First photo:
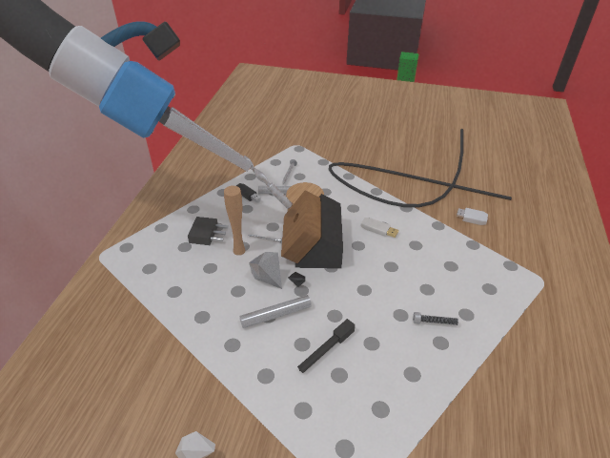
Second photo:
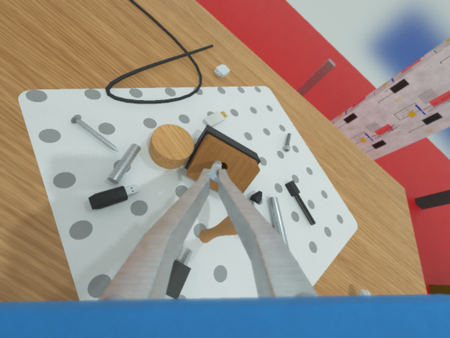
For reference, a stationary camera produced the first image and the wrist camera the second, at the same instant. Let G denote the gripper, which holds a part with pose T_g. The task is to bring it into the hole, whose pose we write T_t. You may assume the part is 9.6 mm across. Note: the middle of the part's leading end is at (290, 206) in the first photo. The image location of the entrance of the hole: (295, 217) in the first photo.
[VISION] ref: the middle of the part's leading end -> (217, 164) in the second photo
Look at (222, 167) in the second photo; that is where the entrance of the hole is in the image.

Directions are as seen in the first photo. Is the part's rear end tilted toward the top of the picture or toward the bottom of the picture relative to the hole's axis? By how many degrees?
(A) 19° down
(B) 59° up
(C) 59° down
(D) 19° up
D
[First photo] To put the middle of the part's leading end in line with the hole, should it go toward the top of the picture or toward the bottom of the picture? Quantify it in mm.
Down, 9 mm
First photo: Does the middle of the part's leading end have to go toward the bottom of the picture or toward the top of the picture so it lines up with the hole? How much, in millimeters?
Down, 9 mm
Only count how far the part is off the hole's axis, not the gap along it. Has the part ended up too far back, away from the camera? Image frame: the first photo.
Yes
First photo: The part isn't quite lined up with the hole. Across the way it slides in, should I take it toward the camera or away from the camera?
toward
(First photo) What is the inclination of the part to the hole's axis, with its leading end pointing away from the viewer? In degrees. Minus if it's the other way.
0
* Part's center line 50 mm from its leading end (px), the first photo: (261, 177)
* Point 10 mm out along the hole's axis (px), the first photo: (288, 214)
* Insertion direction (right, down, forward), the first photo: [0.84, 0.41, 0.35]
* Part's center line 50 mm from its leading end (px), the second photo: (215, 170)
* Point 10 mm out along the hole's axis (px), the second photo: (222, 171)
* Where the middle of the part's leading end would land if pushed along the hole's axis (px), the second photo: (217, 160)
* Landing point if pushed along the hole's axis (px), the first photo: (298, 210)
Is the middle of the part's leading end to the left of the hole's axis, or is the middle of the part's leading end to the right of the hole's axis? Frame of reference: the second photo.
Left
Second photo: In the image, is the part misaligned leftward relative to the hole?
Yes
